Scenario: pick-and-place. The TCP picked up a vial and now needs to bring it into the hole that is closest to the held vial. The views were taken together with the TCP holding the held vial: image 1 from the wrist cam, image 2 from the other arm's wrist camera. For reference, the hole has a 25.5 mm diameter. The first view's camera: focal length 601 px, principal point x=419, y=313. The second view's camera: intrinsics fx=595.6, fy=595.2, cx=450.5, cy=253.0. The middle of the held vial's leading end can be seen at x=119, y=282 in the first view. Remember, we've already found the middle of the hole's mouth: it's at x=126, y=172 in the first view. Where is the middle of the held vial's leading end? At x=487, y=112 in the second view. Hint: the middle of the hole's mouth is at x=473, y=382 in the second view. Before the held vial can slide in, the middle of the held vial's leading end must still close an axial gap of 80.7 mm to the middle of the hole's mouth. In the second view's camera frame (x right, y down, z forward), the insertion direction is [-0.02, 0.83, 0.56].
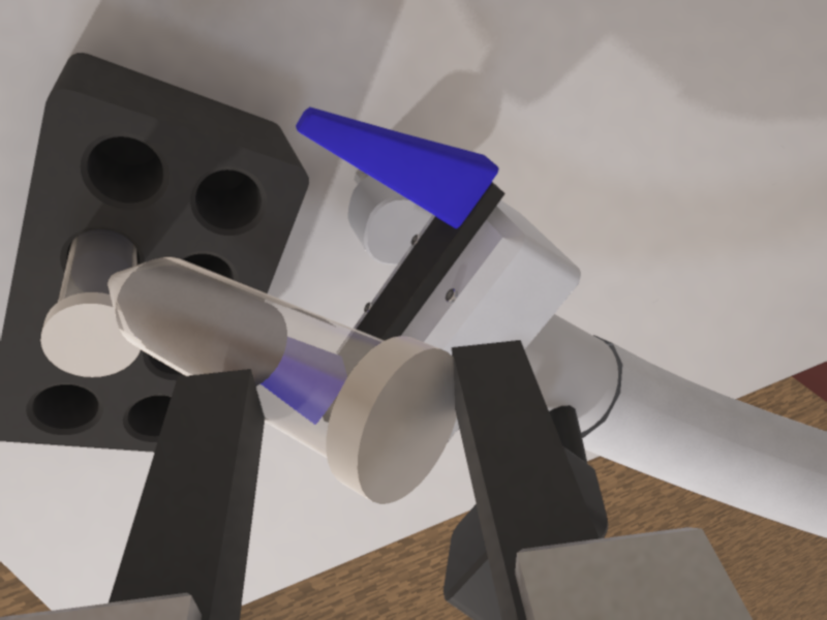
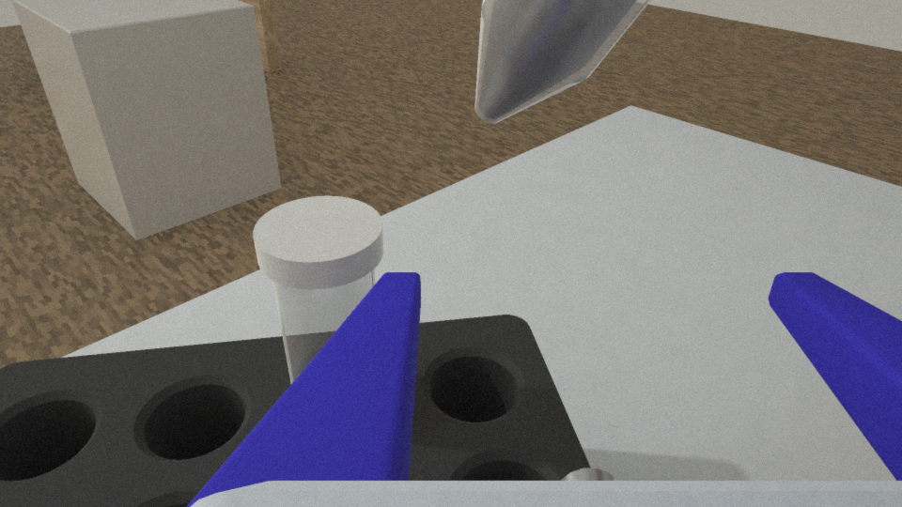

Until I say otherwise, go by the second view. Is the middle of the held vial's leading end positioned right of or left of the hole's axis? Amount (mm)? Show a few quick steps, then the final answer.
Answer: Tip at x=487, y=112, hole at x=473, y=382
Gap along the axis ≈ 80.7 mm
Pushed straight in, it lands at x=471, y=385
Its miss has a component of 2.5 px left
Scale that way ≈ 3.51 px/mm
Offset = 2.5 / 3.51 = 0.7 mm
=> left, 0.7 mm
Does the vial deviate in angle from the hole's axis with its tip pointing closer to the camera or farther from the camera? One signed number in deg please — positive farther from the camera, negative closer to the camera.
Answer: 22
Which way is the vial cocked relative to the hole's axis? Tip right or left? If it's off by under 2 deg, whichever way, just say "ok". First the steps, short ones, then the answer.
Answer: Tip at x=487, y=112
20 mm back along its center line: x=536, y=39
If it were straight, that would be at x=493, y=11
The difference has a component of 43.8 px right
At about 5.39 px/mm, that's 43.8 / 5.39 = 8.1 mm
Its back end leans asin(8.1 / 20) = 24° that way, so its tip points left
=> left
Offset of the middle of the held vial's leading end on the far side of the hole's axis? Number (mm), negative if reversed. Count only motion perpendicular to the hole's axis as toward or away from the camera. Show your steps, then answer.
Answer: The second view: tip at x=487, y=112, hole at x=473, y=382
The first view: tip at x=119, y=282, hole at x=126, y=172
Let g be the gap along the axis, d the offset away from the second view's camera, and s the offset to the right in the second view
s ≈ -0.7 mm
In the second view it looks 55.2 mm out along the axis: 0.69 g + 0.72 d = 55.2
In the first view it looks 0.8 mm across the axis (right is positive): -0.93 d + 0.37 s = 0.8
Solving: g = 81.2 mm, d = -1.1 mm
=> -1.1
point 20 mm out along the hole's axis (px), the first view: x=124, y=192
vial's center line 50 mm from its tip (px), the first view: x=235, y=339
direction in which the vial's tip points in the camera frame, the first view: [-0.79, -0.28, 0.55]
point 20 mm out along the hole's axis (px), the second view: x=477, y=329
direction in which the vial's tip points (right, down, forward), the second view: [-0.40, 0.49, 0.78]
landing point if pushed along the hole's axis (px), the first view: x=128, y=175
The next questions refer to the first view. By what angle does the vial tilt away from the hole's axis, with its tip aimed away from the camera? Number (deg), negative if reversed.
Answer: 16
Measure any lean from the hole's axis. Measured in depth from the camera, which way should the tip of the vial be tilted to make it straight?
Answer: Toward the camera
